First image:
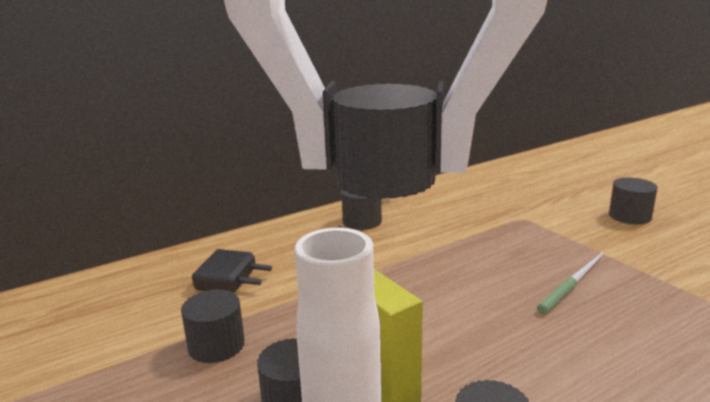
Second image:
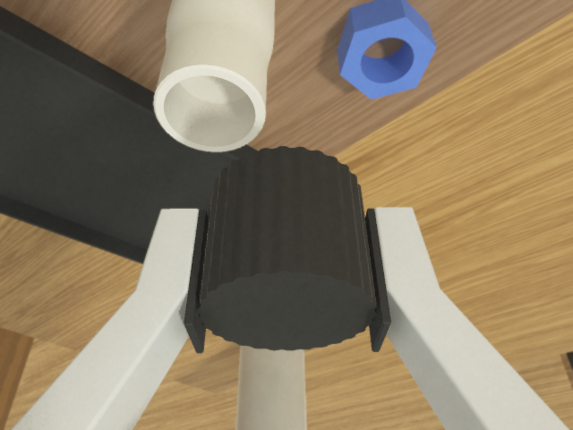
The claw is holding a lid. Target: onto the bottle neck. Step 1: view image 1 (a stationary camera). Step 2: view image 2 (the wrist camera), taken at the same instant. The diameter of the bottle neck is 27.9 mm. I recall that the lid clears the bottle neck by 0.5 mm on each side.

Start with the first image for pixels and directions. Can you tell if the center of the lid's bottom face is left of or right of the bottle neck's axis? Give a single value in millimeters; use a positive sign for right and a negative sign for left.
18.4
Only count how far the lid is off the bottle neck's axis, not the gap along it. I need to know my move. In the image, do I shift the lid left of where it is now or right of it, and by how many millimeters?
Left of it, 18.4 mm
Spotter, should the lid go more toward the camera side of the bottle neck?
No
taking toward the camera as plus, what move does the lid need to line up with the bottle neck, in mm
-5.2 mm
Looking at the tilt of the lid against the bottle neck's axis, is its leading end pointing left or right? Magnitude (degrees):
0°
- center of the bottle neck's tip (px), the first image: (333, 244)
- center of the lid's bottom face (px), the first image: (385, 179)
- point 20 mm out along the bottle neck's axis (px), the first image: (331, 192)
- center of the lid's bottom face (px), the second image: (286, 199)
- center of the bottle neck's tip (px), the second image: (210, 113)
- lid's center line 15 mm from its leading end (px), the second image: (286, 257)
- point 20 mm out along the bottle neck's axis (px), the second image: (201, 172)
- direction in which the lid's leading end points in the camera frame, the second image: [-0.01, -0.79, 0.61]
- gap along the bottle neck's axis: 26.5 mm
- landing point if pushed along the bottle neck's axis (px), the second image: (285, 119)
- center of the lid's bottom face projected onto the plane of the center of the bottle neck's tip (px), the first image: (386, 249)
